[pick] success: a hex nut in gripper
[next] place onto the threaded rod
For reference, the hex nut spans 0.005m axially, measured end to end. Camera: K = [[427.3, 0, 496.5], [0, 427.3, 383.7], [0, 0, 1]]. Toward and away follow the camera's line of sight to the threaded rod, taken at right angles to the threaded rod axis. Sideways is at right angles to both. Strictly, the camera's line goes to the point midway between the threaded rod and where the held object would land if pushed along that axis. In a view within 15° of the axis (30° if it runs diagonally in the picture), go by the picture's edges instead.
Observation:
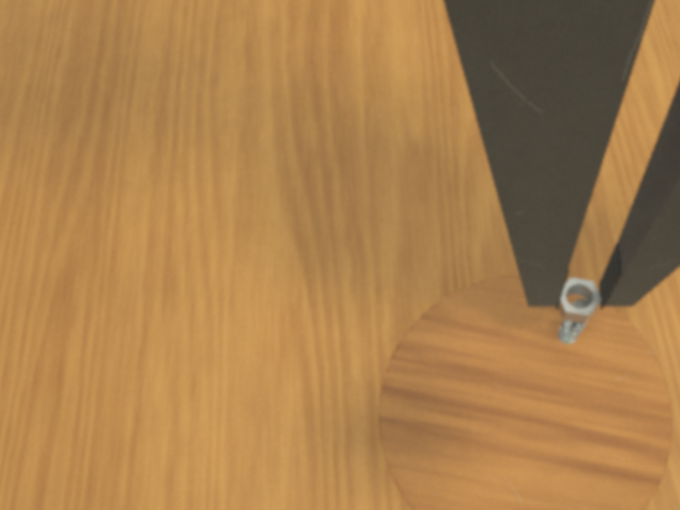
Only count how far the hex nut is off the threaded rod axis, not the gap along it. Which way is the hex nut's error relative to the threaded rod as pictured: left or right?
Left
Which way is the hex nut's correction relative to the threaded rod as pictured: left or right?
Right
